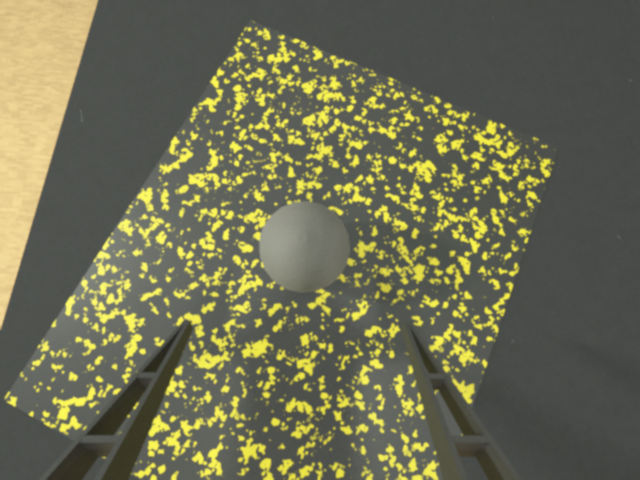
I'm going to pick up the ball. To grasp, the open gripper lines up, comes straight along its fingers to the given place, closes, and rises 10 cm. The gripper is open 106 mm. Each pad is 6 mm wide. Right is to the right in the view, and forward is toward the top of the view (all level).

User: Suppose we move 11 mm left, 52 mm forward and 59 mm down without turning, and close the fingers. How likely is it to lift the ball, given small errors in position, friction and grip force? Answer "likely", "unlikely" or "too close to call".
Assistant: likely

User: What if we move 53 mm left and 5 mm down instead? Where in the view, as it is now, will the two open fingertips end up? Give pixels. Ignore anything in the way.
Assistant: (94, 323) and (298, 324)

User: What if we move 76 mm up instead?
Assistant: (22, 371) and (514, 372)

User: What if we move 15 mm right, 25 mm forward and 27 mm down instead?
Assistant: (239, 277) and (409, 278)

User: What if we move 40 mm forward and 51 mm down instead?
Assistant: (230, 258) and (376, 259)
